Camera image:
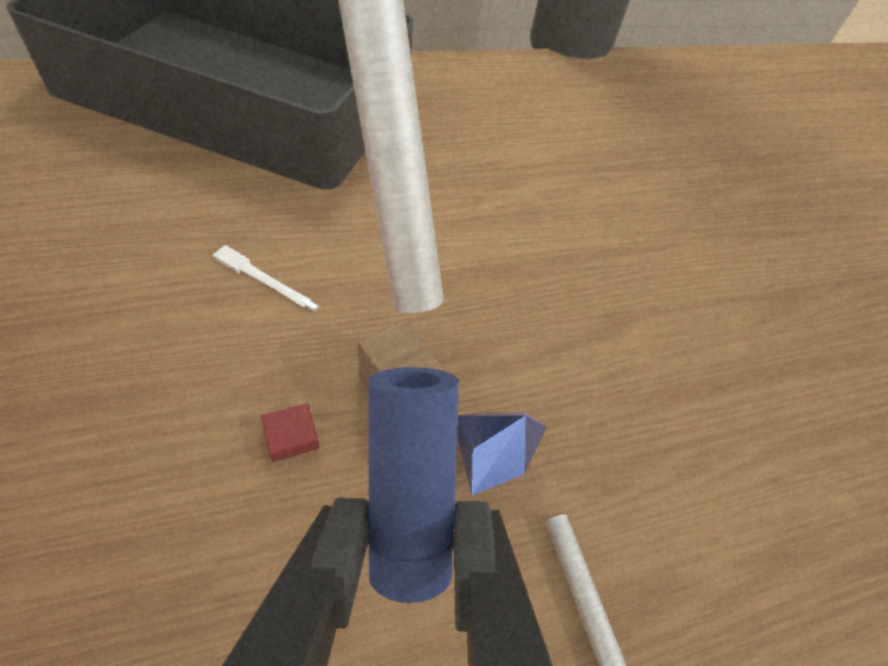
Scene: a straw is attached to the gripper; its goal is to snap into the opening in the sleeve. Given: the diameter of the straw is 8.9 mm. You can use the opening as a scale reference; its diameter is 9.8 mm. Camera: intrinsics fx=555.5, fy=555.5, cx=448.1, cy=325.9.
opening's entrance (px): (413, 379)
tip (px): (418, 302)
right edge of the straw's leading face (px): (443, 299)
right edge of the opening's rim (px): (440, 379)
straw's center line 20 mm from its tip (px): (400, 187)
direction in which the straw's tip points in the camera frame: [0.12, 0.90, 0.43]
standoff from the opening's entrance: 0.0145 m
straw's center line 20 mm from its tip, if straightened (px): (420, 184)
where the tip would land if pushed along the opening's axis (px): (417, 381)
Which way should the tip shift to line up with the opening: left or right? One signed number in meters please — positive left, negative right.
+0.0006
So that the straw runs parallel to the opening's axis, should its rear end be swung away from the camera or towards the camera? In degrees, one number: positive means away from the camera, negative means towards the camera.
+13.0
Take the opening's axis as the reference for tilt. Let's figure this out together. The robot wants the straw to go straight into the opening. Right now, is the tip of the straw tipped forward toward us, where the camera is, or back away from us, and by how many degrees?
Back away from us, 13.0 degrees.
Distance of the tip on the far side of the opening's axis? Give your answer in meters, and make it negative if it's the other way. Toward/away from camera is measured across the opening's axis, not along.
-0.0011
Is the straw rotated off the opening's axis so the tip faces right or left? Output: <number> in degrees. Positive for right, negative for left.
+9.2
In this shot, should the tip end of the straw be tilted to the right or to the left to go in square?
It should be tilted to the left.
